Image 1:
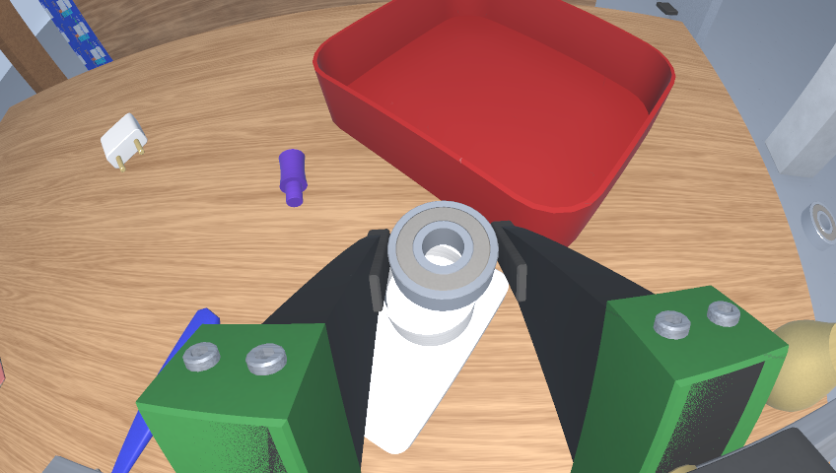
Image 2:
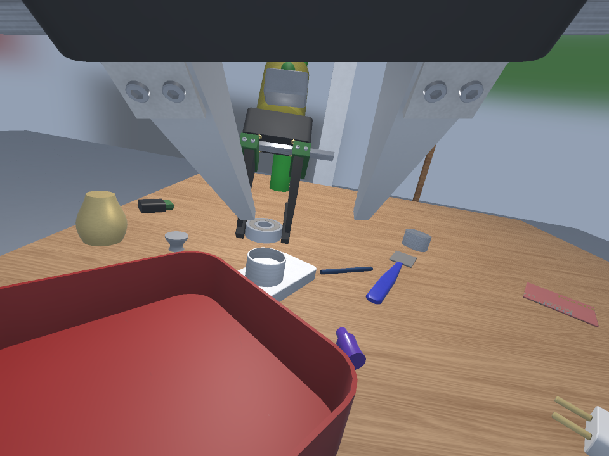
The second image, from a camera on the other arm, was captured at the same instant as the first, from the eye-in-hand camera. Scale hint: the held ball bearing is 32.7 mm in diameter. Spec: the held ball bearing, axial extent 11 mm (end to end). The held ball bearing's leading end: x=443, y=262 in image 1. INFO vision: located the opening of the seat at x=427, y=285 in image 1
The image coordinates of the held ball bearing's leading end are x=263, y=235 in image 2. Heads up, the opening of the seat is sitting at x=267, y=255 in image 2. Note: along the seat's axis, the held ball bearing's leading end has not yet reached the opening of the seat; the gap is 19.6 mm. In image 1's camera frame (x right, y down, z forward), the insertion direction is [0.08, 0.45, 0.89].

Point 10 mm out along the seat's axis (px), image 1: x=426, y=275
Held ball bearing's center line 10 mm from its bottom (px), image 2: x=264, y=225
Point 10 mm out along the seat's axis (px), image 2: x=268, y=245
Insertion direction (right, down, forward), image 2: [-0.17, 0.93, 0.33]
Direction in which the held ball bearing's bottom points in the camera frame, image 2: [-0.15, 0.92, 0.38]
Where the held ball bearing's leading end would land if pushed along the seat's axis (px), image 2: x=260, y=254
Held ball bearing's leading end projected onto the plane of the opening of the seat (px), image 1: x=443, y=283
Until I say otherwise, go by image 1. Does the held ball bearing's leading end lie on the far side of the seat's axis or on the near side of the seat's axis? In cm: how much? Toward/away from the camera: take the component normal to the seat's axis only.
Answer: Far side, 0.03 cm
